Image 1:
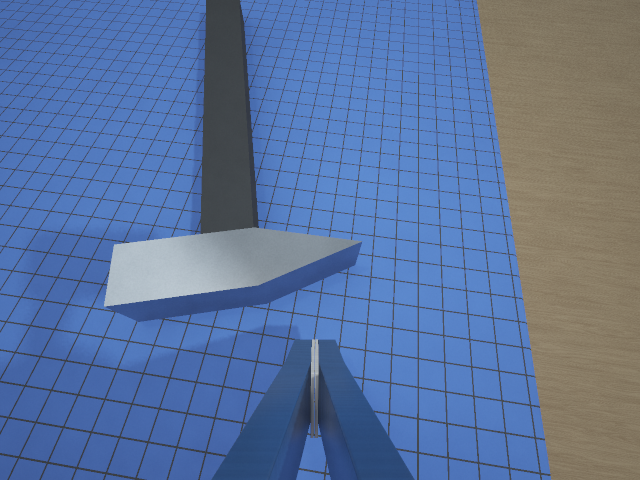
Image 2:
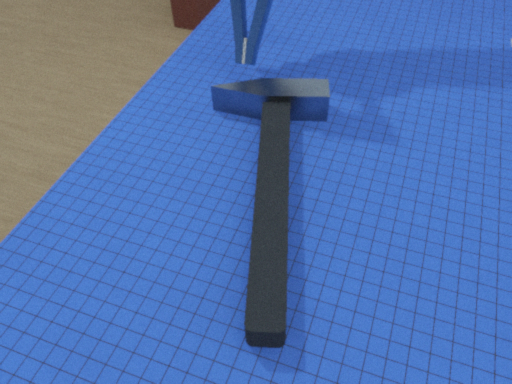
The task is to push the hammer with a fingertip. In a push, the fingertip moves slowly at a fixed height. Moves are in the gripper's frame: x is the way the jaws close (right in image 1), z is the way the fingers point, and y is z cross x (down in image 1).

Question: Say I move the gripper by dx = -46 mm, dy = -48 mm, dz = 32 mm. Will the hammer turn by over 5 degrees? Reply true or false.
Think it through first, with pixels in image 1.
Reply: The push goes from [314, 366] to [220, 236].
In image 1, it goes mostly up.
The center of mass is at [224, 244]. Projected to the push's height, it's at [220, 237].
The push's line passes through the center of mass.
Pushing up, through the center of mass, slides it with almost no turn.
Answer: false
